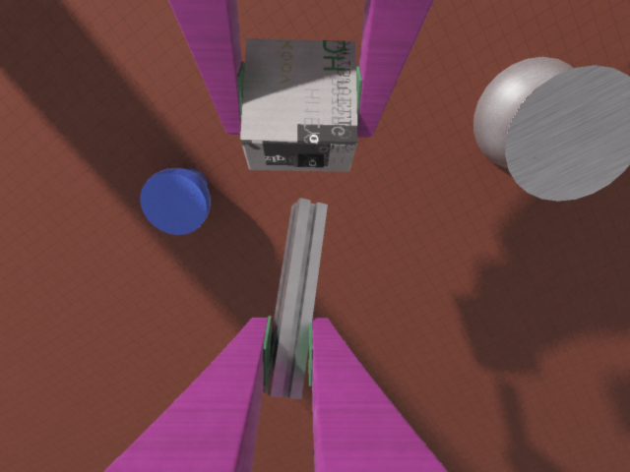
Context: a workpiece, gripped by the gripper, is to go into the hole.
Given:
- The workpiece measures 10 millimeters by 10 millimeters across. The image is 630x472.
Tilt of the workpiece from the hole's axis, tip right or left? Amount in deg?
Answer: right, 7.3°

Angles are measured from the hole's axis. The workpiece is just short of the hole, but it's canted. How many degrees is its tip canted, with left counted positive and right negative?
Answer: -7.3°

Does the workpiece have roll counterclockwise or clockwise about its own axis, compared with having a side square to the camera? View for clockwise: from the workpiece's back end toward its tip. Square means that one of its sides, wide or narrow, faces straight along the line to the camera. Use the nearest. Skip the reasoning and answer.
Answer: clockwise

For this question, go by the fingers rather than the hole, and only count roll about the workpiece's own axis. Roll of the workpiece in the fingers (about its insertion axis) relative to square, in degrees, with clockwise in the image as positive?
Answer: 19.0°

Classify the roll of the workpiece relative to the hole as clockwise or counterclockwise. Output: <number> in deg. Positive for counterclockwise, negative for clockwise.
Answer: -19.0

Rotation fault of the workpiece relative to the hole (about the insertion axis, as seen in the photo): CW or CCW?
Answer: CW

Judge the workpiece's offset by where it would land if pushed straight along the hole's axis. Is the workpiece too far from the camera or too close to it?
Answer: Too far from the camera, by 11.9 mm.

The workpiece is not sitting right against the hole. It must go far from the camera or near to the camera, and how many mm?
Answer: Near to the camera, by 11.9 mm.
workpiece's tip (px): (309, 205)
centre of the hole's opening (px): (309, 160)
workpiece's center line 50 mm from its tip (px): (288, 349)
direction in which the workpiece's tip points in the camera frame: [0.13, -0.96, 0.26]
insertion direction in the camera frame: [0.01, -0.96, 0.26]
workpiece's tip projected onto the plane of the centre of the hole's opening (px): (309, 175)
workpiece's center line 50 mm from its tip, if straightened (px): (307, 350)
